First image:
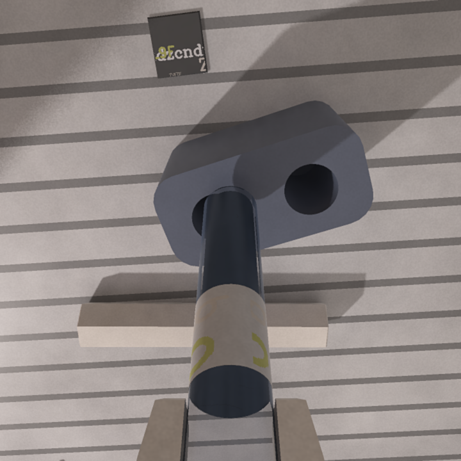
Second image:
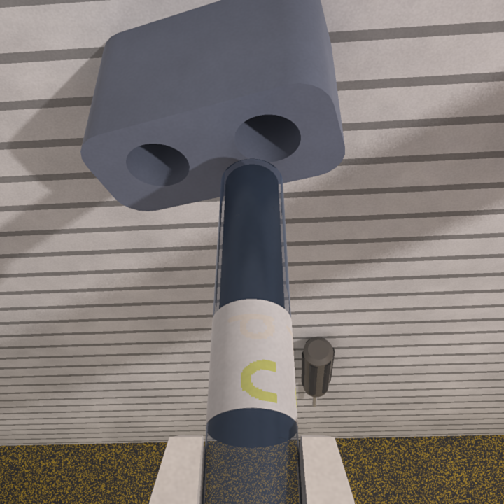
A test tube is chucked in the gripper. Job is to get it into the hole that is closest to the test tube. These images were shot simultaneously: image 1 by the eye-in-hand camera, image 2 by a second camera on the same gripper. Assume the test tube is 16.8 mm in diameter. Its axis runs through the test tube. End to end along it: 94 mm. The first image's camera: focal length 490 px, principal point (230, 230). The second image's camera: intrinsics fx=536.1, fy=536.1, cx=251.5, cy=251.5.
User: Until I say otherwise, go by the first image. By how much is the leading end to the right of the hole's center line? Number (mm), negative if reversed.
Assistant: 3.9
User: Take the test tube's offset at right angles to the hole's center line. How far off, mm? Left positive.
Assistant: -3.9 mm
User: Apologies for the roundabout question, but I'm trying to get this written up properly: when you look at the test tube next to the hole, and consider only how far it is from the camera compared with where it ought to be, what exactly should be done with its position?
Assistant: Move it farther from the camera
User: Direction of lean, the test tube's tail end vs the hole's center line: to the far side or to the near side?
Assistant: Far side
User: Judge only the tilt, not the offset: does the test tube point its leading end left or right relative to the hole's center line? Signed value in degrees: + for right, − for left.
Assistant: -1
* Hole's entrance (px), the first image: (218, 218)
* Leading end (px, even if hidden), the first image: (230, 207)
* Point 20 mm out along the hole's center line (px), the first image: (216, 244)
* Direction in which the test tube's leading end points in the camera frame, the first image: [0.00, -0.57, 0.82]
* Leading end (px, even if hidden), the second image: (252, 181)
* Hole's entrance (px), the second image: (267, 139)
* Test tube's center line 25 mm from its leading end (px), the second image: (252, 248)
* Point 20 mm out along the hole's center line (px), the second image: (269, 198)
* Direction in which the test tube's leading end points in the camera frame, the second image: [0.00, -0.74, 0.68]
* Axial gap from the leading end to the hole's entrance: 8.3 mm
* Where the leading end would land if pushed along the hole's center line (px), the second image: (251, 158)
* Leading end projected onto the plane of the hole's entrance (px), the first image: (230, 198)
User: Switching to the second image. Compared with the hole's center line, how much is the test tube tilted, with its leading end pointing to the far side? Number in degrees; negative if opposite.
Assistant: 10
